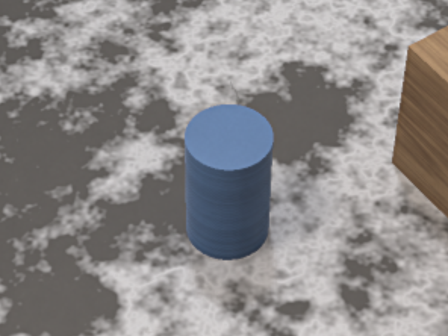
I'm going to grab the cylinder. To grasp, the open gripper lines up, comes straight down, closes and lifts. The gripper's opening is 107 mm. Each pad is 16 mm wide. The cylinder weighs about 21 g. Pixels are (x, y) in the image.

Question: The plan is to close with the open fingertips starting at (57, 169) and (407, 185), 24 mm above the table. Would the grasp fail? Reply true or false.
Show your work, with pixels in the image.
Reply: Way in: clear.
The fingers overlap it by 19 mm from their tips.
Width at the pads: 25 mm
Once gripped, the pads press on it head-on.
Weight: about 21 g
Center of mass: (228, 183), 0 mm horizontally from the middle of where it's gripped
The pads can hold that.
Answer: false
